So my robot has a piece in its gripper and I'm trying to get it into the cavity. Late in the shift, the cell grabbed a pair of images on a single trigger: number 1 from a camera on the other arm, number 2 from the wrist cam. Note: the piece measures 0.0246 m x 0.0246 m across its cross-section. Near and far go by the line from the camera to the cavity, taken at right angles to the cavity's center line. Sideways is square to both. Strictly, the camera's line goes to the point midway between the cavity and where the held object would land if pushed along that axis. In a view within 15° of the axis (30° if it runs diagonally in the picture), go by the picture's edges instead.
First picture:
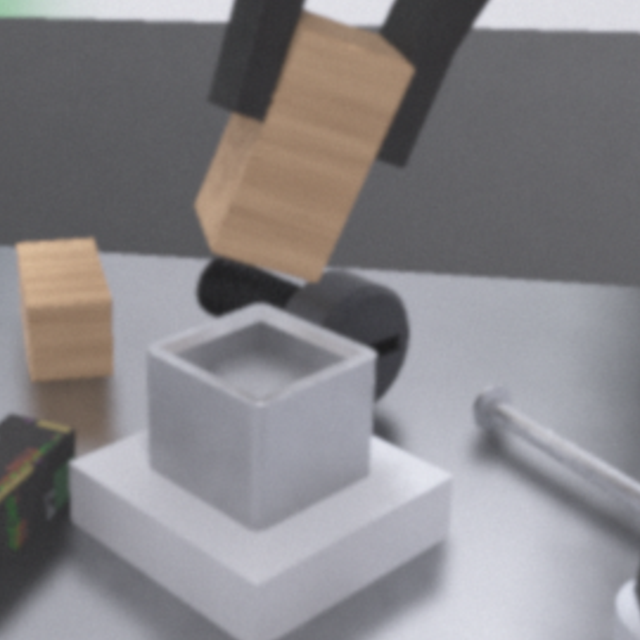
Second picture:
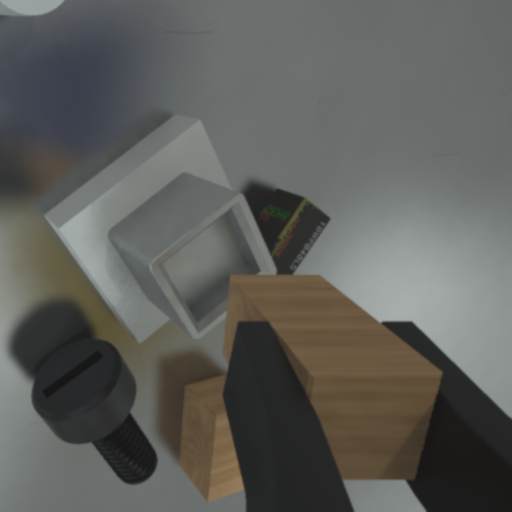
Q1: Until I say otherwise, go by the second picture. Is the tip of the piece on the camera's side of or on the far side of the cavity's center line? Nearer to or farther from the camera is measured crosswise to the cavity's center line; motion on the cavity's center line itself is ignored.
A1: Far side

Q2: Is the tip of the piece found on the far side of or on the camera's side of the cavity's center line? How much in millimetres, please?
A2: Far side, 3 mm

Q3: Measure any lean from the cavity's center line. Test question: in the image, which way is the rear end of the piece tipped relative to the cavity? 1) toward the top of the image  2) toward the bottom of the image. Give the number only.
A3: 2

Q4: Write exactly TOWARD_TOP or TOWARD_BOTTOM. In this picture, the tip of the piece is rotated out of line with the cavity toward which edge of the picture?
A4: TOWARD_TOP

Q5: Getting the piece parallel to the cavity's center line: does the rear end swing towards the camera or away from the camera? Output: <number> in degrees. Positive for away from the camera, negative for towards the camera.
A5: 19

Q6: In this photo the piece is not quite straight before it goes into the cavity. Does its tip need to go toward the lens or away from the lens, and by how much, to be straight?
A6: Toward the lens, 19°

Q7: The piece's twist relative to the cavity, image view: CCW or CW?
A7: CW

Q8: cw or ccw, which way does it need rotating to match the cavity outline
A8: ccw

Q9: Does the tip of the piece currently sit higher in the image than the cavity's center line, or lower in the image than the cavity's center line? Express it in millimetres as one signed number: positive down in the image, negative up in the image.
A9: 3

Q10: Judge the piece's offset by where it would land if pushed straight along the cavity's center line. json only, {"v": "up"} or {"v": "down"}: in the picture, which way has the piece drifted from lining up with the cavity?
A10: {"v": "down"}
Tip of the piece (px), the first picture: (253, 245)
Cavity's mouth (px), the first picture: (260, 349)
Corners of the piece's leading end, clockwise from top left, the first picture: (197, 210), (289, 239), (312, 282), (213, 252)
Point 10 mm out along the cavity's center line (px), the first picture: (260, 308)
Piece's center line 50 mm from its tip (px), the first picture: (343, 35)
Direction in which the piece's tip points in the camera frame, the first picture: [-0.34, 0.88, 0.33]
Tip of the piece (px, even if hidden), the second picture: (268, 314)
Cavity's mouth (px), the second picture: (217, 270)
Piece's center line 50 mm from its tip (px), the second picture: (364, 428)
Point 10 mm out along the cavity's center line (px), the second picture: (237, 282)
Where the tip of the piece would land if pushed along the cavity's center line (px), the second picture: (218, 281)
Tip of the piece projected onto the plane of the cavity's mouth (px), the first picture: (252, 341)
